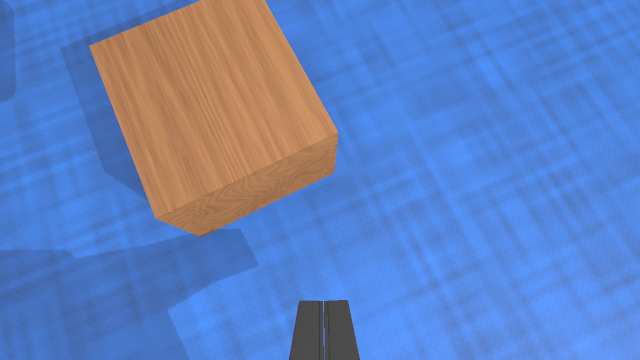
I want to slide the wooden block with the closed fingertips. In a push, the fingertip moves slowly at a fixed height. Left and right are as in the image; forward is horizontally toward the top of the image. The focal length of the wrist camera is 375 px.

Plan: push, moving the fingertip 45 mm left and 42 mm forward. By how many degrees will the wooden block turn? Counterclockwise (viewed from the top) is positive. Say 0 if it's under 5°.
-24

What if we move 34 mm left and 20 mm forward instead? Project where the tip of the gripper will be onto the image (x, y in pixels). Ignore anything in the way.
(201, 241)

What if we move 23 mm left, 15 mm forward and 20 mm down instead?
(254, 264)
